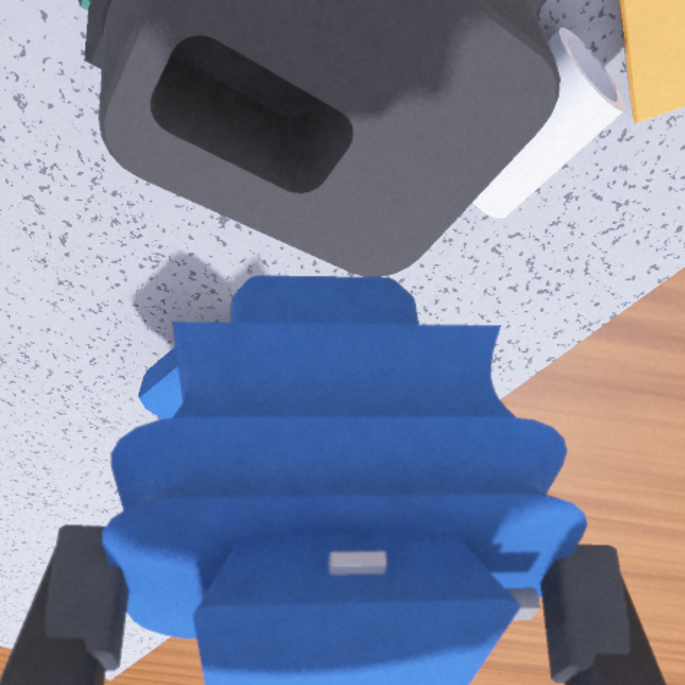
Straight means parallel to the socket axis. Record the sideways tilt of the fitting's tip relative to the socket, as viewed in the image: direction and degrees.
Right, 2°
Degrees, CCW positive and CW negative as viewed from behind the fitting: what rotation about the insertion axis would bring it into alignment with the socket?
-30°
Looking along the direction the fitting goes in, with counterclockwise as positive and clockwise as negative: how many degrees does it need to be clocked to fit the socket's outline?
-30°
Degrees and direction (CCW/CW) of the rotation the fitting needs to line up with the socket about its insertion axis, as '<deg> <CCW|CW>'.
30 CW
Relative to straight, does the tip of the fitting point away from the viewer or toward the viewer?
away
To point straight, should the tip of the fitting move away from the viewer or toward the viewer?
toward
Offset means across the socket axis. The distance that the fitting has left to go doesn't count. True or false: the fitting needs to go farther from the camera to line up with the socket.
False
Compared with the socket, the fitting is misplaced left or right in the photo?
Right
